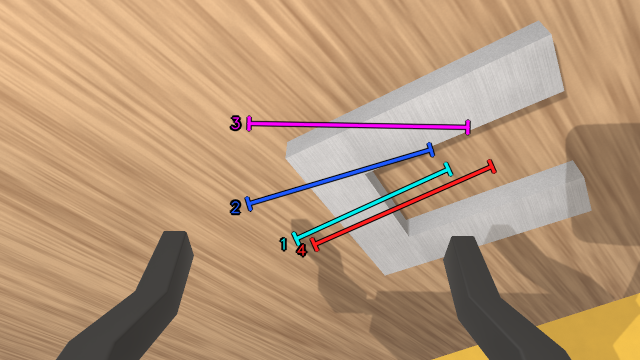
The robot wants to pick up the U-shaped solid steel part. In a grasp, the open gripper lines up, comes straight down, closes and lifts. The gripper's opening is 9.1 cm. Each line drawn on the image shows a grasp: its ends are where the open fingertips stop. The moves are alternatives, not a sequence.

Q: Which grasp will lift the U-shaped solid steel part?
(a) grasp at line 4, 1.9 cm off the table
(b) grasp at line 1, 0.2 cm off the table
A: (b)
